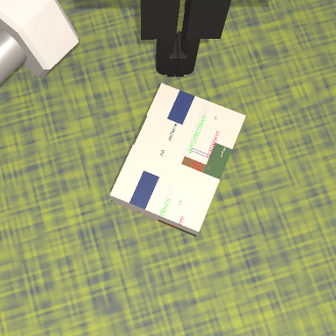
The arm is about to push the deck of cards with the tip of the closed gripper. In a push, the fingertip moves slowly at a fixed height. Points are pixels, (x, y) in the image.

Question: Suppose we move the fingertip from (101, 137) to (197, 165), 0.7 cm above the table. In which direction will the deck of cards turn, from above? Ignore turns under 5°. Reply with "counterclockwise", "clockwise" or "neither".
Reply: neither
